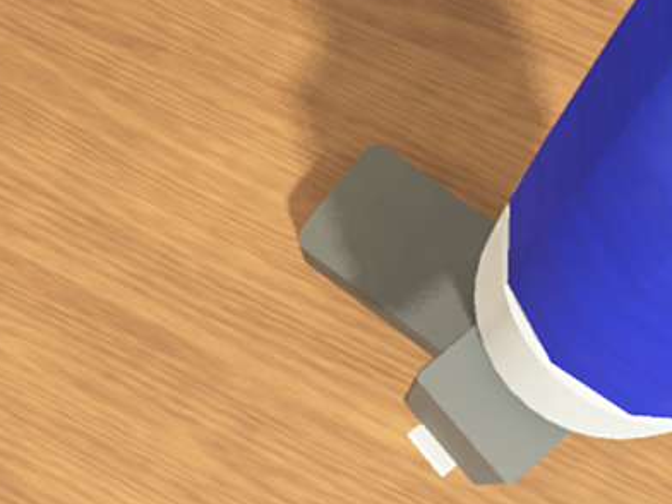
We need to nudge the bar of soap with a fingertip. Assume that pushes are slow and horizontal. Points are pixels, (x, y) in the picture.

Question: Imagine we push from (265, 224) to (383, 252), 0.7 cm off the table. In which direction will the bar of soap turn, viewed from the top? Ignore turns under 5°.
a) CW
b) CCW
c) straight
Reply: c

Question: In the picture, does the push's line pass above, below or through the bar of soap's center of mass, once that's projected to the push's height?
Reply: Through it

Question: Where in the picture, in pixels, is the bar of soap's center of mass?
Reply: (415, 256)

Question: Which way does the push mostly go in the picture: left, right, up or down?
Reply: right
